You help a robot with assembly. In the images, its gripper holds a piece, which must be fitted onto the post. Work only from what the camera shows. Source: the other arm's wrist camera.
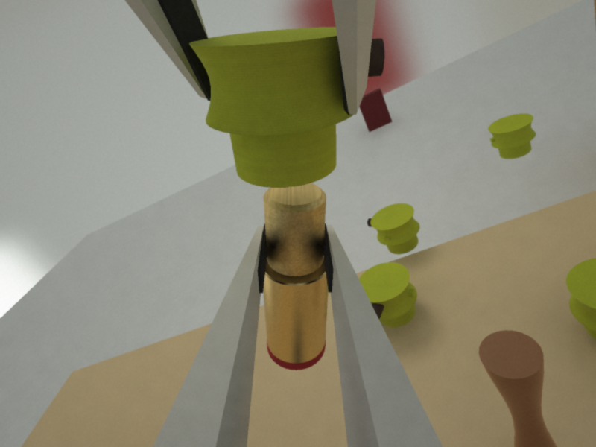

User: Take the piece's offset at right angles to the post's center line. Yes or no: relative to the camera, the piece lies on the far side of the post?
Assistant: No

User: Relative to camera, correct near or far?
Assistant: Far

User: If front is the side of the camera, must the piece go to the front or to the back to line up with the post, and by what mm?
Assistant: To the back, 6 mm.

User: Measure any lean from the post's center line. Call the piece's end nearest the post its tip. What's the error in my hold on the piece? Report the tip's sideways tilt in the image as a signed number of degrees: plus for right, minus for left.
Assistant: 4°

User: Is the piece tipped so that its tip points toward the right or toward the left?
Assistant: Its tip points toward the right.

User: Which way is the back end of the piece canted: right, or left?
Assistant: It's canted left.

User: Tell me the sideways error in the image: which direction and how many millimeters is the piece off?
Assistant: Left, 3 mm

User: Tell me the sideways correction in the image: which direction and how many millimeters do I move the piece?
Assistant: Right, 3 mm

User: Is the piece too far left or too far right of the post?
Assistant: left
